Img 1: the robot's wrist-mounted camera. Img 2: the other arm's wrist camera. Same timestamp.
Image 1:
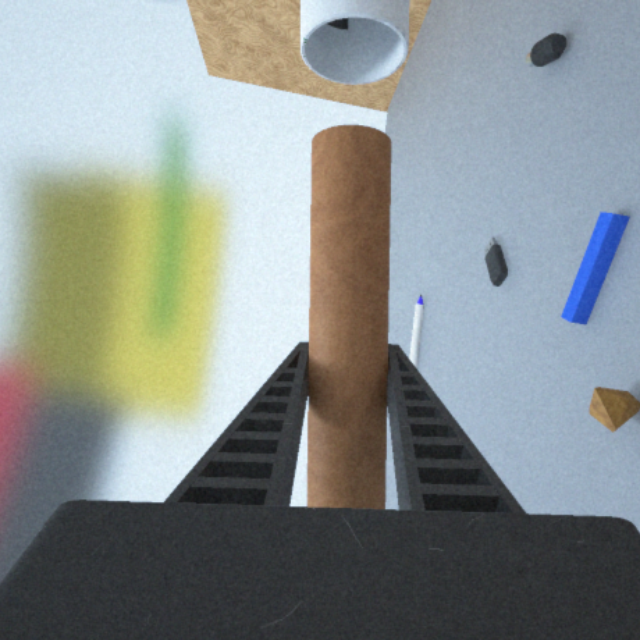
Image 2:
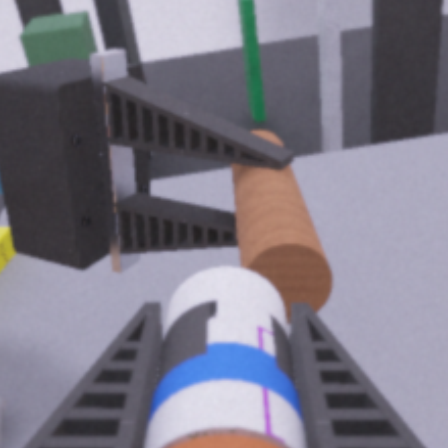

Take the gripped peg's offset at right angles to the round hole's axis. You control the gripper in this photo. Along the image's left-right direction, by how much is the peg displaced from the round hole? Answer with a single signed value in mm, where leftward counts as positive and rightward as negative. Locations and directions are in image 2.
-17.0 mm

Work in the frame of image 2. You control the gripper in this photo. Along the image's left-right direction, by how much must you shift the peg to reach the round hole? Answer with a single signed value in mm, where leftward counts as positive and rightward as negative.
+17.0 mm

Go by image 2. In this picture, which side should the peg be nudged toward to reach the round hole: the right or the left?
It should be nudged toward the left.
